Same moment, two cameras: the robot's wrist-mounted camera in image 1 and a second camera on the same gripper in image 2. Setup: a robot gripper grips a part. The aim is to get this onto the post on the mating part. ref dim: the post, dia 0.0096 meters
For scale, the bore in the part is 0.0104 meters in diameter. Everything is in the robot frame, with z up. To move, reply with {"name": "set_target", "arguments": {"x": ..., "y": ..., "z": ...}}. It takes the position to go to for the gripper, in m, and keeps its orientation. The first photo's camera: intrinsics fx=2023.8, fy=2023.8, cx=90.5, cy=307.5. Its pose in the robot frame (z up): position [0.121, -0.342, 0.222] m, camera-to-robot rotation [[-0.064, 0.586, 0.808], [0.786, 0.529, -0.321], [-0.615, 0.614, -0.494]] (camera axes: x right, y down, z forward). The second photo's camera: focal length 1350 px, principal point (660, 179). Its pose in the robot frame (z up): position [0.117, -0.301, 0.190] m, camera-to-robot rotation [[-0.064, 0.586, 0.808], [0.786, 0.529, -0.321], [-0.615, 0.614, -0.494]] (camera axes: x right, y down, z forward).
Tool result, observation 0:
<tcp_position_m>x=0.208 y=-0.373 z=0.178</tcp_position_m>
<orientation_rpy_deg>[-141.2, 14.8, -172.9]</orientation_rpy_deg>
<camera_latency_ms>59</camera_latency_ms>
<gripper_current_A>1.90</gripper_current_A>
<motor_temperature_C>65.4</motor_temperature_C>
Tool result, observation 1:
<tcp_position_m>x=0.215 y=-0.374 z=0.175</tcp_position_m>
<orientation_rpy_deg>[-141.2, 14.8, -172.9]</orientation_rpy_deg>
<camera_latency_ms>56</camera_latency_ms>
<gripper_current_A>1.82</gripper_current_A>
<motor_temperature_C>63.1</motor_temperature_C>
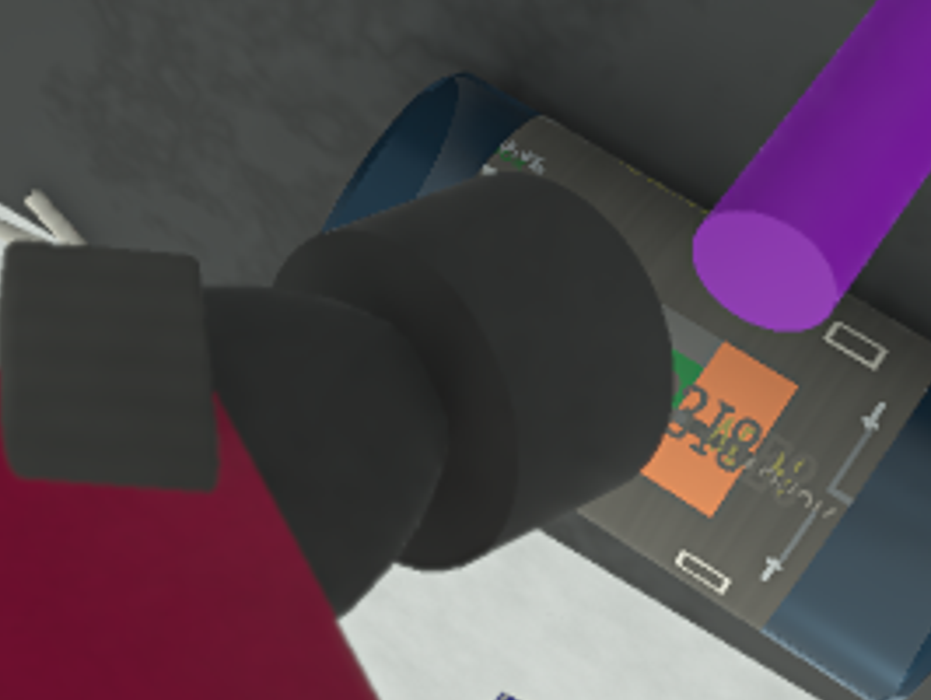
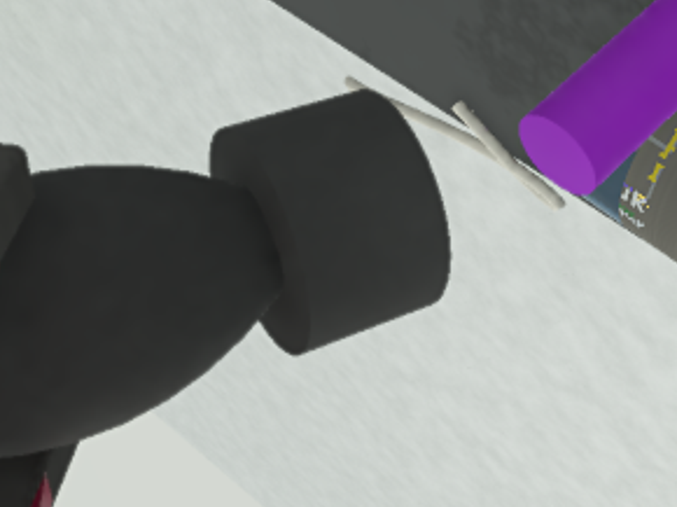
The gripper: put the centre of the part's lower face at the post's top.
{"name": "set_target", "arguments": {"x": 0.214, "y": -0.365, "z": 0.162}}

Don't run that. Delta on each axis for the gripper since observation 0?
x=0.007 y=-0.001 z=-0.003

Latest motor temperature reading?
63.1 C
